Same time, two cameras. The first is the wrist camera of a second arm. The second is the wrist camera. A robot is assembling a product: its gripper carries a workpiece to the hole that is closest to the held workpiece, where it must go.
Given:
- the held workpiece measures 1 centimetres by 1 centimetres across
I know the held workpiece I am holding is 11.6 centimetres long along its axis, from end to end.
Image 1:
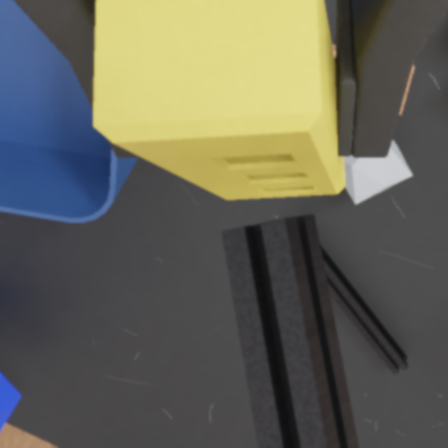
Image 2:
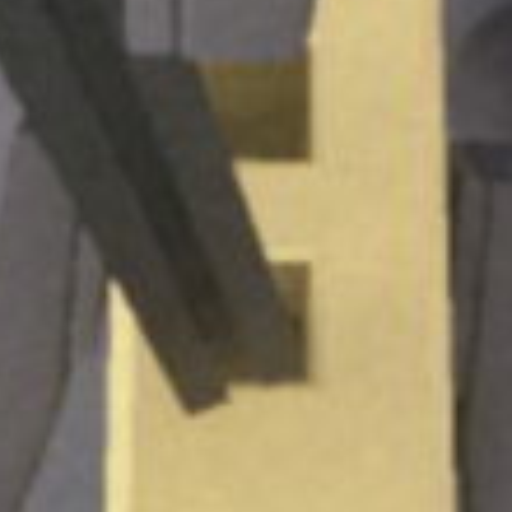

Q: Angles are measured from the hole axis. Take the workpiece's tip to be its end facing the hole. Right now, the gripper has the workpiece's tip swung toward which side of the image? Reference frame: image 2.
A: Right
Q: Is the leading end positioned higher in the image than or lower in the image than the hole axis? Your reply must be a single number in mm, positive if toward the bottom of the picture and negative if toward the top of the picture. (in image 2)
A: 3.8
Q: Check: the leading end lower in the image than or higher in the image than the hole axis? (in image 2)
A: lower
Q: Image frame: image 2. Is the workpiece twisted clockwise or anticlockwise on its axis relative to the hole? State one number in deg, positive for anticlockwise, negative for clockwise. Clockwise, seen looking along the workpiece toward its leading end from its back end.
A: 20
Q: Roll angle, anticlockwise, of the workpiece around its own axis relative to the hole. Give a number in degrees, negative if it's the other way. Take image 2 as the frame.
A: 20
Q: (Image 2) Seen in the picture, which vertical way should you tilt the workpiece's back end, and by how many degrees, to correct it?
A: Down, 4°
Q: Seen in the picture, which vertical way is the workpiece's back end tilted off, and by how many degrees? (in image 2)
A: Up, 4°
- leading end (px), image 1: [268, 222]
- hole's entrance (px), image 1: [257, 162]
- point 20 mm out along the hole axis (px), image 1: [261, 298]
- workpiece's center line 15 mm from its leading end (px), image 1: [288, 328]
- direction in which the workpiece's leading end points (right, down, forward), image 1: [-0.19, -0.97, 0.16]
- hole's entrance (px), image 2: [250, 318]
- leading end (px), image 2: [227, 337]
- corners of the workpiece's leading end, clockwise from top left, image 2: [147, 302], [265, 257], [308, 372], [187, 418]
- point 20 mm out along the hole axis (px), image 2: [255, 253]
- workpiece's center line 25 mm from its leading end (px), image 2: [178, 226]
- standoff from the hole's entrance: 9.3 mm
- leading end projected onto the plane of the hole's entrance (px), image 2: [226, 364]
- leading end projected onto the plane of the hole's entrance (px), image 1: [267, 157]
